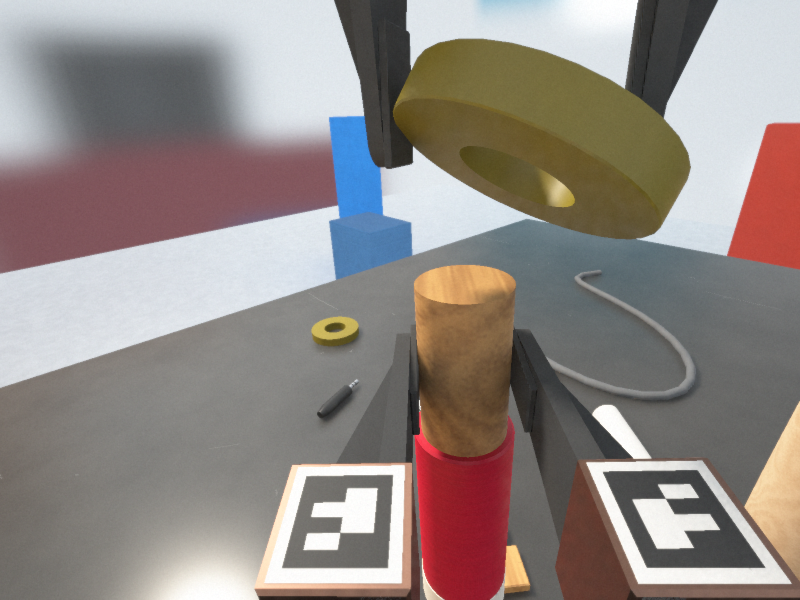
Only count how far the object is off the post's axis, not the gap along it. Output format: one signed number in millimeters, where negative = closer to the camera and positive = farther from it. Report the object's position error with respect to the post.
-2.7
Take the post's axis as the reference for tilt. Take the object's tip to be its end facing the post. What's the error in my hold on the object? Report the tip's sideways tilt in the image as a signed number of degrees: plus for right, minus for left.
-26°
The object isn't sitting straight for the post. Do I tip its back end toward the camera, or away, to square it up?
Toward
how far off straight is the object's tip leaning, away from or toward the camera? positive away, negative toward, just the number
-24°
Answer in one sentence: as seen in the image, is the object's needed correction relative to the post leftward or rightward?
Its needed correction is leftward.
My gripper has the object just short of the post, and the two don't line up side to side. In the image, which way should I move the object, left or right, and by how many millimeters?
Left, 9.3 mm
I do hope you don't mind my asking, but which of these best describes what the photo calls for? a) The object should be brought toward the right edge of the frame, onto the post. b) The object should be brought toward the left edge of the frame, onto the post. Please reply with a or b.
b
